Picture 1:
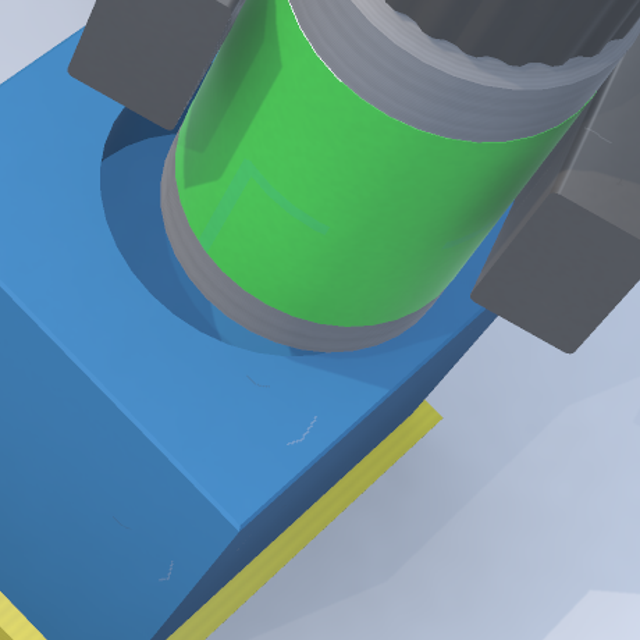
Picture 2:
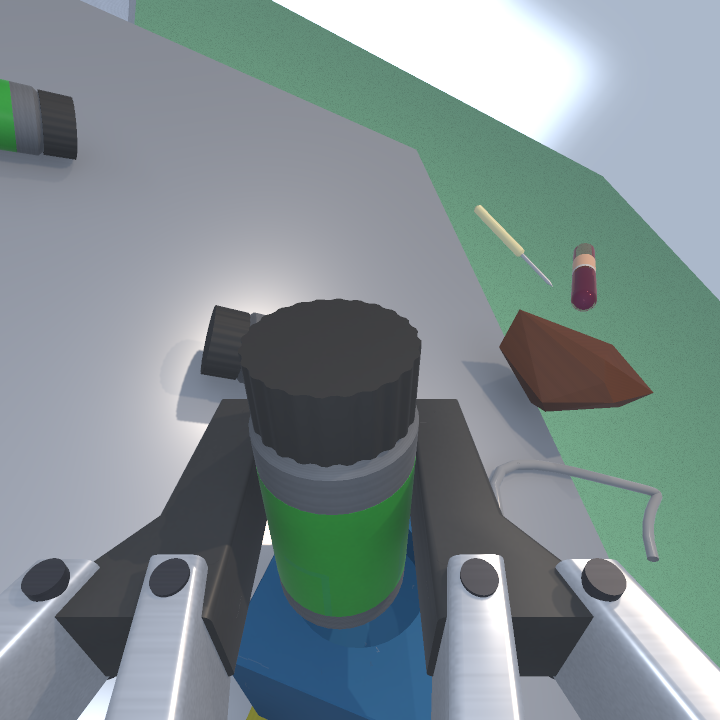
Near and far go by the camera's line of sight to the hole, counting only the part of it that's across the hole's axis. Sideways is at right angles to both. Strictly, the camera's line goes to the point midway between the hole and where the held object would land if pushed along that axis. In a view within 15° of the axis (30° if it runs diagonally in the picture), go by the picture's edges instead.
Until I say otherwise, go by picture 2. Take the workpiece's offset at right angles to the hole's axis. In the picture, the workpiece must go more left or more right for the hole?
More right
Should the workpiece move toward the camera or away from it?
toward
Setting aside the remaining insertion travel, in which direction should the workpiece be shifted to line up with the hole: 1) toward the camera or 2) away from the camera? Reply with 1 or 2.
1
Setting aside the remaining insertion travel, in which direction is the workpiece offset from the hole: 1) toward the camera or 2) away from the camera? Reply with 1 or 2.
2
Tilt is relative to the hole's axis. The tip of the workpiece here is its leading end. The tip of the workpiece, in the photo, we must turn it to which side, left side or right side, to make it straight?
right
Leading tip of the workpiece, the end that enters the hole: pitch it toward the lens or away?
Away
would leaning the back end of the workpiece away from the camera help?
no
